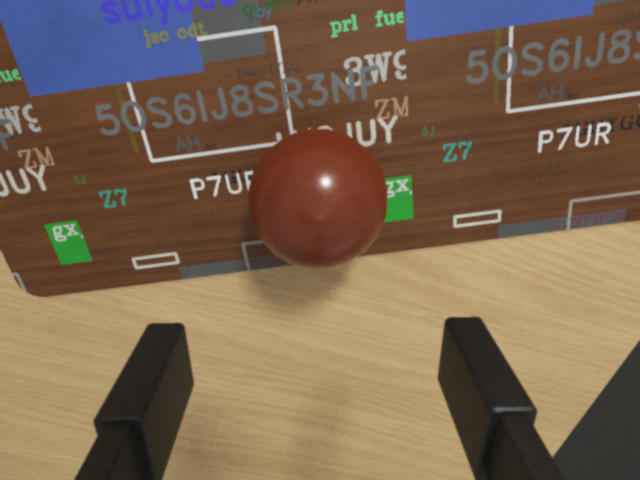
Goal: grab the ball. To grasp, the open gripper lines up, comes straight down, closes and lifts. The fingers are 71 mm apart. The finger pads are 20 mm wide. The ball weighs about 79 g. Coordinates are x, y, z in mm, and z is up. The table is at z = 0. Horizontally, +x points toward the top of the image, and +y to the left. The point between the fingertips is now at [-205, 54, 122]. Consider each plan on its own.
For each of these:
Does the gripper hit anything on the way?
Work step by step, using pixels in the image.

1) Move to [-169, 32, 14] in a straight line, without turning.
Path of the gripper's tip: [315, 352] to [359, 142]
Height above the table: 122 mm to 14 mm
After 76 mm, a finger hits the ball at [262, 209].
Answer: Yes.

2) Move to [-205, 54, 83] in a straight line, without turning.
Path of the gripper's tip: [315, 352] to [314, 283]
Height above the table: 122 mm to 83 mm
Nothing is in the way.
Answer: No.

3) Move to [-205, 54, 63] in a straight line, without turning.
Path of the gripper's tip: [315, 352] to [314, 259]
Height above the table: 122 mm to 63 mm
Nothing is in the way.
Answer: No.
